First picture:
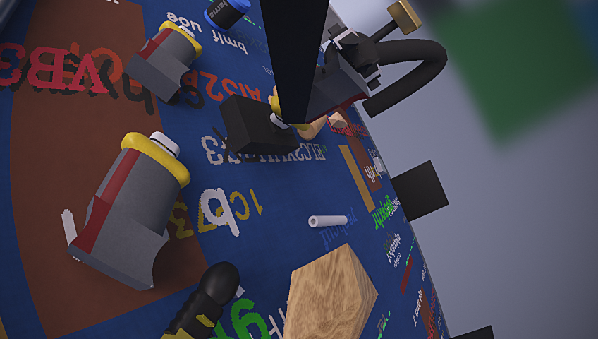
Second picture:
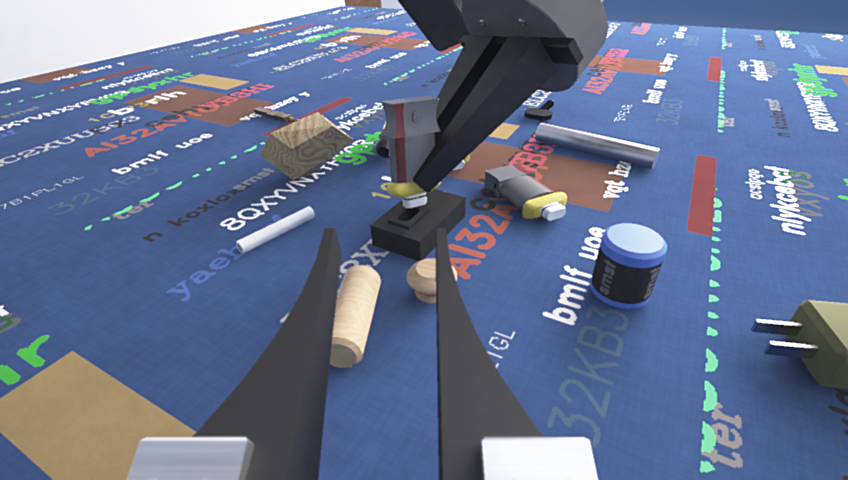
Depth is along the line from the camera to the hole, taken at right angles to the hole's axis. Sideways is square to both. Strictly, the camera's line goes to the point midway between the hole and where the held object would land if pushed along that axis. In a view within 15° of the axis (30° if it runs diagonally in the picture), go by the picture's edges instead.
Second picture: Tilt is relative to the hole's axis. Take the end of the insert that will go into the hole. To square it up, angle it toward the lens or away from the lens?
Away from the lens

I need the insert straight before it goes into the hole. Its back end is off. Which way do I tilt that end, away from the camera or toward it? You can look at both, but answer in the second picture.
Toward the camera.

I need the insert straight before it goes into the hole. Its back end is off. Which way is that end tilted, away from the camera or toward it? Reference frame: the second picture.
Away from the camera.

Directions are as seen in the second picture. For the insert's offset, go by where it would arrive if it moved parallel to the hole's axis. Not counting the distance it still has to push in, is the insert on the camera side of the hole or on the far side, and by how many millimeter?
On the far side, 7.1 mm.

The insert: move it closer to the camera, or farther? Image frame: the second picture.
Closer

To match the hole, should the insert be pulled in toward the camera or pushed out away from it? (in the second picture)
Pulled in

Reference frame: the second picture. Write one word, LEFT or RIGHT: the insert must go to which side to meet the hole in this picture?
LEFT

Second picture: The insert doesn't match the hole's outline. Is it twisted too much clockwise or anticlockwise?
clockwise

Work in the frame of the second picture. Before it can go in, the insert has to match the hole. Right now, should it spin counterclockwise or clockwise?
counterclockwise
